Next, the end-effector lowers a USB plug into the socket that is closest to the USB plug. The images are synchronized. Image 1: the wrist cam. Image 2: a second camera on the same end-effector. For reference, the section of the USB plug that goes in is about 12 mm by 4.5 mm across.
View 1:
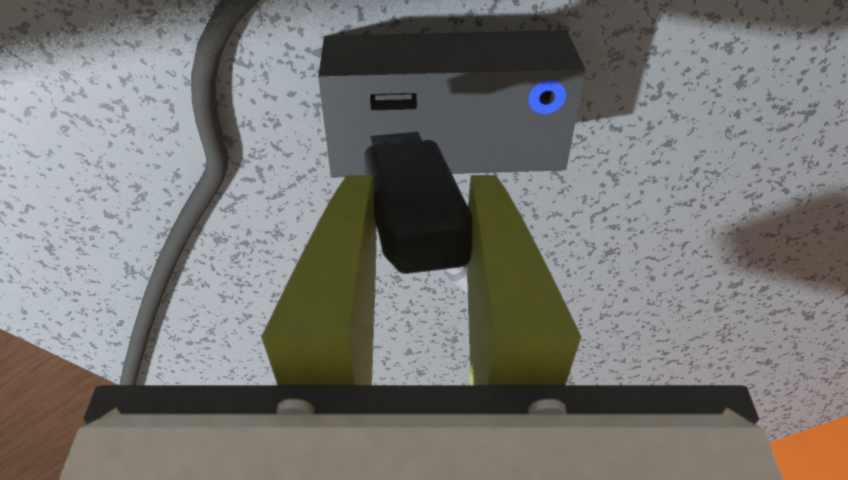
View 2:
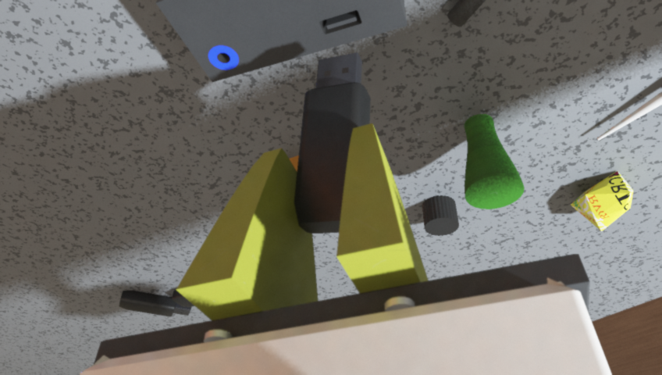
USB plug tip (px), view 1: x=394, y=141
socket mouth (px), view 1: x=393, y=101
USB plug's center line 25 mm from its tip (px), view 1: x=410, y=187
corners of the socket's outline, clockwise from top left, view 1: x=369, y=94, x=417, y=92, x=417, y=109, x=370, y=110
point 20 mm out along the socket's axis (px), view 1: x=395, y=145
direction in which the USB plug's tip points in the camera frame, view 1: [-0.17, -0.51, 0.84]
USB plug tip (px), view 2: x=340, y=60
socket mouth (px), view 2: x=340, y=22
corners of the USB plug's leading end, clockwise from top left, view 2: x=318, y=59, x=357, y=51, x=362, y=61, x=323, y=68
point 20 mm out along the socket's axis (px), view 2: x=340, y=64
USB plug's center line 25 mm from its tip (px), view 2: x=334, y=136
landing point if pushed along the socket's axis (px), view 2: x=340, y=22
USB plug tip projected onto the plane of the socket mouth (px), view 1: x=393, y=102
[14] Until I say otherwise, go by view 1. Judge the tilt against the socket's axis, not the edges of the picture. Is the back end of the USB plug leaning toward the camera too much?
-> Yes
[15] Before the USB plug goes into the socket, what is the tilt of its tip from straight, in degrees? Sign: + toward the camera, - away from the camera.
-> -12°
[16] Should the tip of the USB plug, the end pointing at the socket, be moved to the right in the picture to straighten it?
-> Yes
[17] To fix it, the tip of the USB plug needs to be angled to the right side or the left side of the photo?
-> It needs to be angled to the right side.
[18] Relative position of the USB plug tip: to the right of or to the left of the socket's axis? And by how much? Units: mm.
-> 0.1 mm left
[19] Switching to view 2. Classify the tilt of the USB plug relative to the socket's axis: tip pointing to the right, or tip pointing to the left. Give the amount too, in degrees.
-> 3 deg right
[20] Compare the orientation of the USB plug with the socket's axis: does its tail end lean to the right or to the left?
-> left
